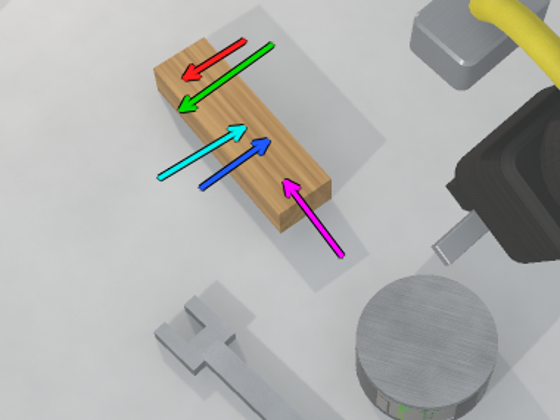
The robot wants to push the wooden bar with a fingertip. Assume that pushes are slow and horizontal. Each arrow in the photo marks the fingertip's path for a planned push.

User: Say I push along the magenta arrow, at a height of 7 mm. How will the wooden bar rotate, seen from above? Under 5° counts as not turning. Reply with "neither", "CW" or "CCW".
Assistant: neither
